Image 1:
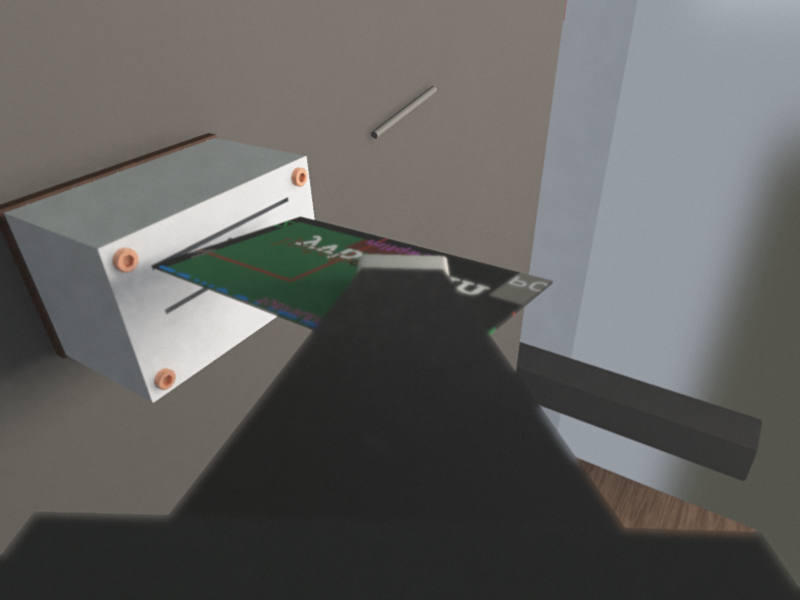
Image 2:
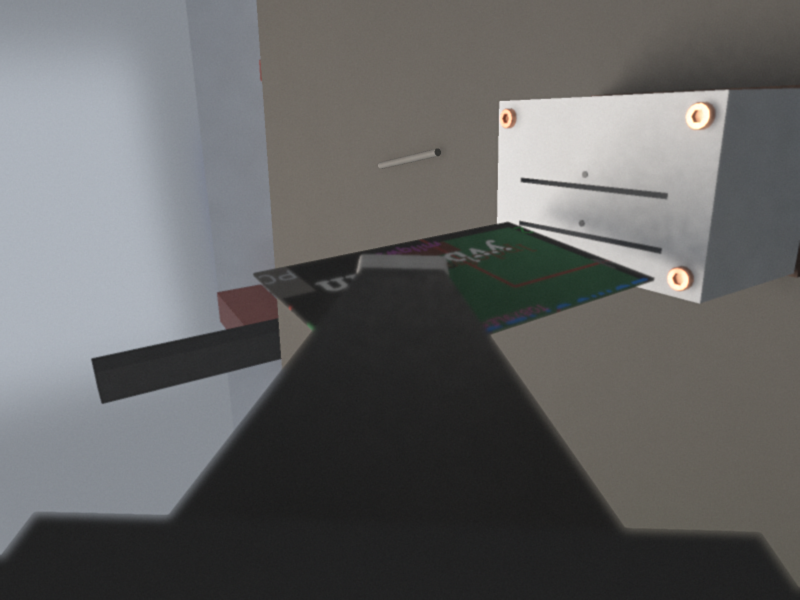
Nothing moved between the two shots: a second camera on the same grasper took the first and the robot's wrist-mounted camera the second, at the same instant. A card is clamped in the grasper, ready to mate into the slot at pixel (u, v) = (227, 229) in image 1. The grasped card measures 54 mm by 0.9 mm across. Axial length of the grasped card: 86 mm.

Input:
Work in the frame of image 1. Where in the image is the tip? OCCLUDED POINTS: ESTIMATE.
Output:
(234, 238)

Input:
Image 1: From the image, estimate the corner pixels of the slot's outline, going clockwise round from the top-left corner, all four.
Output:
(153, 264), (286, 197), (287, 201), (154, 269)

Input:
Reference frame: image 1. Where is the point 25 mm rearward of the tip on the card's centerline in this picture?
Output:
(297, 258)

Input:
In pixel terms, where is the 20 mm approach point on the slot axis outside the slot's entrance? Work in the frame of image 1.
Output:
(275, 244)

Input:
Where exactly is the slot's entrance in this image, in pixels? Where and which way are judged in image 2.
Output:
(581, 235)

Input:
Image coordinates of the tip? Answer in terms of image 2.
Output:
(572, 247)

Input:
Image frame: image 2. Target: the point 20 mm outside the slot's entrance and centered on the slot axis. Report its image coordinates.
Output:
(532, 244)

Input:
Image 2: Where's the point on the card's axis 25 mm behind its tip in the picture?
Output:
(508, 263)

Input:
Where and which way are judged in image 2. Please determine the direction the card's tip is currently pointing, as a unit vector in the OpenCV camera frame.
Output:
[0.84, -0.22, 0.50]

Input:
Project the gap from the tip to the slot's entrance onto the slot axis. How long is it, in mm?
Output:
9.3 mm

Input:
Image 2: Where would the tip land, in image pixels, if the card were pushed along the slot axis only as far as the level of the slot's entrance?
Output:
(595, 242)

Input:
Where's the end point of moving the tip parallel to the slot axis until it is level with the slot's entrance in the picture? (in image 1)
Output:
(212, 232)

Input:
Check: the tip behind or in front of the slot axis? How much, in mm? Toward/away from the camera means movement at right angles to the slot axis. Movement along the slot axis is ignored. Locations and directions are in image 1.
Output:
5.2 mm in front

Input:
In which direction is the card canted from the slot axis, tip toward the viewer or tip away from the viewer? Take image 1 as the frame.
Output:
away

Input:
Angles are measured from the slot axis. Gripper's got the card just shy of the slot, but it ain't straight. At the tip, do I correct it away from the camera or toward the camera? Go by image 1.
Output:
Toward

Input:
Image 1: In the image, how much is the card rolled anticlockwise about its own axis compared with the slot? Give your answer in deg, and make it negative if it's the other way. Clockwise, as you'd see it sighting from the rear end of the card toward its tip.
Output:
-8

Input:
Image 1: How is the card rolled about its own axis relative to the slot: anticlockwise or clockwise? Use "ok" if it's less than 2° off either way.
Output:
clockwise
